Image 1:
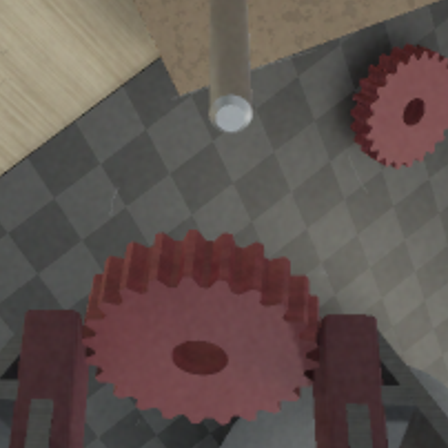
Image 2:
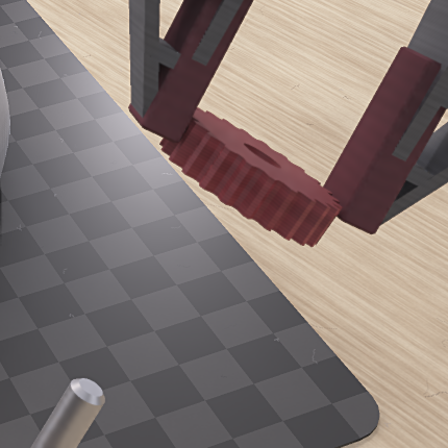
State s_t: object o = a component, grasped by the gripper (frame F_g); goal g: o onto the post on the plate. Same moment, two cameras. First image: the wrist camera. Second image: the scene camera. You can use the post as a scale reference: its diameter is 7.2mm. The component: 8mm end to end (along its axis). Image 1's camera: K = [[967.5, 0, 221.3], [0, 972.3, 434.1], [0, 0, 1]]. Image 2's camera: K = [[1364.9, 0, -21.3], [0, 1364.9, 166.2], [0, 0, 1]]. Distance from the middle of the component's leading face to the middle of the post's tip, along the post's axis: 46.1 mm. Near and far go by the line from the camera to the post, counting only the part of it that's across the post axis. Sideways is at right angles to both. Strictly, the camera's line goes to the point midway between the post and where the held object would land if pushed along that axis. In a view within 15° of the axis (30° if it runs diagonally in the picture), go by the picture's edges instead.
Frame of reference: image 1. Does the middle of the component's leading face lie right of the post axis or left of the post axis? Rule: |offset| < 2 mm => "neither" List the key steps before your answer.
Leading end at (204, 313), post at (230, 118)
Gap along the axis ≈ 46.1 mm
Pushed straight on, it lands at (206, 117)
Its miss has a component of 23.6 px left
Scale that way ≈ 6.0 px/mm
Offset = 23.6 / 6.0 = 3.9 mm
So: Left
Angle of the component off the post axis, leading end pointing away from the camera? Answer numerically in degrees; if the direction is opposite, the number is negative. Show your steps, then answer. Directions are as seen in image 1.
If it were straight, the component would be seen about 44° from end-on
It's seen about 51° from end-on
Its back end leans 51 - 44 = 7° away from the camera, so its leading end points towards the camera
So: -7
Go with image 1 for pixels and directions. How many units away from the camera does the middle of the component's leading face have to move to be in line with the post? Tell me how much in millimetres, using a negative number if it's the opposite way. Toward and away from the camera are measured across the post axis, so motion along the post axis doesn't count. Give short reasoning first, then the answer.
Image 1: leading end at (204, 313), post at (230, 118)
Image 2: leading end at (237, 192), post at (90, 387)
Let g be the gap along the axis, d the offset away from image 1's camera, and s the offset to the right in image 1
s ≈ -3.9 mm
In image 1 it looks 25.1 mm out along the axis: 0.55 g + 0.83 d + 0.02 s = 25.1
In image 2 it looks 41.6 mm out along the axis: 0.89 g + 0.42 d - 0.17 s = 41.6
Solving: g = 46.1 mm, d = -0.2 mm
So: 0.2
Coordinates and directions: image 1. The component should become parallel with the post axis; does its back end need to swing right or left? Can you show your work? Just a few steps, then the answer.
Leading end at (204, 313)
10 mm back along its center line: (198, 372)
If it were straight, that would be at (204, 367)
The difference has a component of 6.3 px left
At about 7.64 px/mm, that's 6.3 / 7.64 = 0.8 mm
Its back end leans asin(0.8 / 10) = 5° that way, so its leading end points right
So: Right
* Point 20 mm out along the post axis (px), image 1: (231, 194)
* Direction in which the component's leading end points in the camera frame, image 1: [0.08, -0.84, 0.54]
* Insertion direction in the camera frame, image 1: [0.00, -0.78, 0.62]
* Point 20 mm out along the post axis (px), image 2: (143, 302)
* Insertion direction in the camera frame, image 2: [-0.44, 0.82, 0.37]
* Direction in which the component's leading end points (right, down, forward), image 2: [-0.51, 0.82, 0.25]
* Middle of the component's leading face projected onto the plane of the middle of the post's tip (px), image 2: (109, 395)
